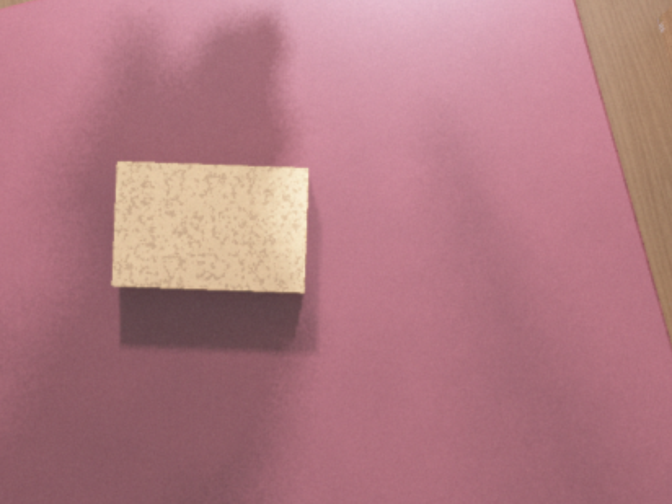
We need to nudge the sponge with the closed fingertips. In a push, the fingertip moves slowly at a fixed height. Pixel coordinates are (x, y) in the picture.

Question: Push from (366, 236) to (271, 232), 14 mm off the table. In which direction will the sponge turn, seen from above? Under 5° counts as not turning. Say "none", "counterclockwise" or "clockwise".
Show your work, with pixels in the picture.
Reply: In the picture, it goes mostly left.
The center of mass is at (212, 228).
The push's line passes through the center of mass.
Pushing left, through the center of mass, slides it with almost no turn.
Answer: none
